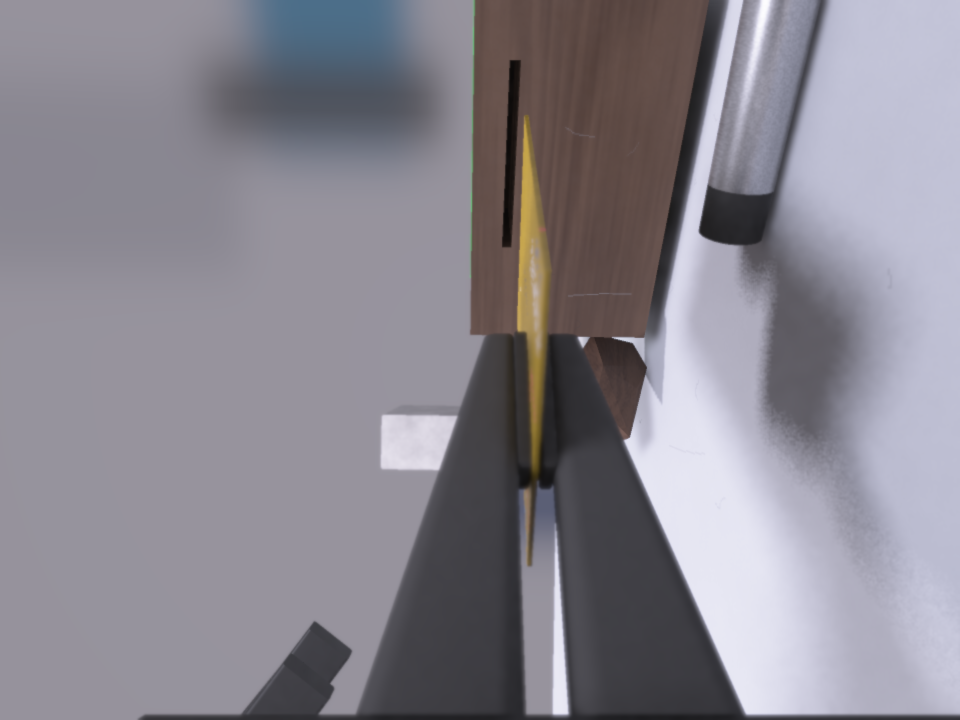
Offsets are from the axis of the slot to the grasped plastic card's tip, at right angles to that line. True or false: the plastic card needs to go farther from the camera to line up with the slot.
False
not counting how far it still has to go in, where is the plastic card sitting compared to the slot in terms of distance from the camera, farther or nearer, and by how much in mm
farther, 4.4 mm
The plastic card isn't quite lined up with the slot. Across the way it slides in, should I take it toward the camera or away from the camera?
toward
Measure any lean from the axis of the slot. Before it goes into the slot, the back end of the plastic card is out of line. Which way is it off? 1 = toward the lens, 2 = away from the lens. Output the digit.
1
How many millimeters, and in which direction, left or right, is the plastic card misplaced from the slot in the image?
0.9 mm, right
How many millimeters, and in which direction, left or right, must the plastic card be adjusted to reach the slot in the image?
0.9 mm, left
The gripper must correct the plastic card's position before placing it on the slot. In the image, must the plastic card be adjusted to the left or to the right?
To the left
